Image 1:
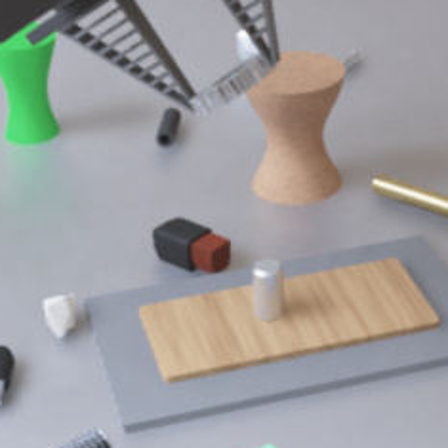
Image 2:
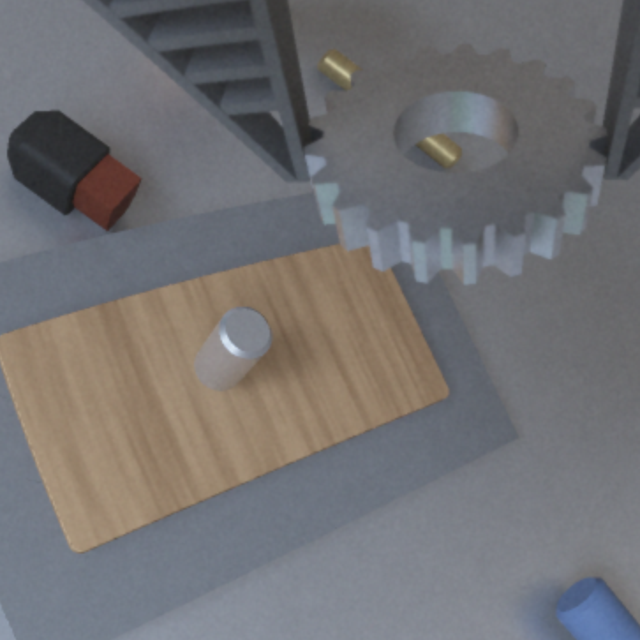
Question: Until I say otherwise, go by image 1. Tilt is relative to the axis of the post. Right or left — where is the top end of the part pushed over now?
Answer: It is pushed over to the left.
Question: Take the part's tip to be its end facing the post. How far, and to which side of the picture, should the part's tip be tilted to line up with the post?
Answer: 30.7° to the left
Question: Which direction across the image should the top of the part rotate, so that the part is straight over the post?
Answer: Right
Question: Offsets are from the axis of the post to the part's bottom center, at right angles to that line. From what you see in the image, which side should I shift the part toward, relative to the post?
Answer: The right
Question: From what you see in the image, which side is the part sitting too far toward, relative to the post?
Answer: The left
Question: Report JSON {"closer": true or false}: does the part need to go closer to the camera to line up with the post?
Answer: {"closer": false}
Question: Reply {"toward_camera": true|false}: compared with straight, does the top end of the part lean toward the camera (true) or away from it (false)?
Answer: {"toward_camera": false}
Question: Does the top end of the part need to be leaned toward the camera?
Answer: Yes
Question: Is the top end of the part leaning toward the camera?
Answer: No
